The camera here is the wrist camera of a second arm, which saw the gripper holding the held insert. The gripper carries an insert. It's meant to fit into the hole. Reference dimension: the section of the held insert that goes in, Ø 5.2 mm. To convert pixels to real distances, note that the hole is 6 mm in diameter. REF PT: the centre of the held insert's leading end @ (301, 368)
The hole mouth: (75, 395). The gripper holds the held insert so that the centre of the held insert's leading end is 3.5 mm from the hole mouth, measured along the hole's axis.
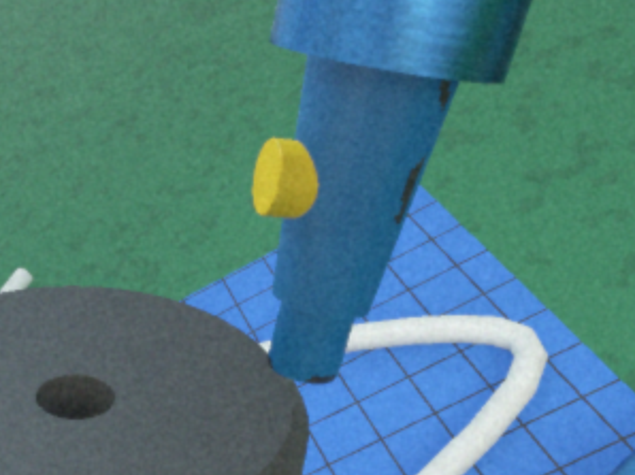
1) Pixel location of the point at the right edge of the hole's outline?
(114, 399)
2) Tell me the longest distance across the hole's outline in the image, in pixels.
79 px
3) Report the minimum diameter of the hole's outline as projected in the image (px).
44 px
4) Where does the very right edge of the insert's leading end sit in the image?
(337, 374)
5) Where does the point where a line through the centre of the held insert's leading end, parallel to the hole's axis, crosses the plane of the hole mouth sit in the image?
(294, 407)
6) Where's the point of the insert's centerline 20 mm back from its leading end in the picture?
(379, 78)
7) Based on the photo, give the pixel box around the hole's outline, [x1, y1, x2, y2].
[35, 374, 115, 418]
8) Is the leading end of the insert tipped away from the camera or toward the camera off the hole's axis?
Toward
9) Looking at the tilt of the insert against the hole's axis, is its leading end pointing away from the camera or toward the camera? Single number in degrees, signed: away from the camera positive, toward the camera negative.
-8
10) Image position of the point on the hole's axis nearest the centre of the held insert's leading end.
(75, 356)
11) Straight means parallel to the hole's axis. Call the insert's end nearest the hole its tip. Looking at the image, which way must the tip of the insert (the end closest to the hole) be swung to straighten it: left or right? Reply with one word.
right
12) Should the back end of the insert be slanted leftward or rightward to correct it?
It should be slanted leftward.
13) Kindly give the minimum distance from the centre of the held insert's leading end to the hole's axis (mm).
16.4 mm
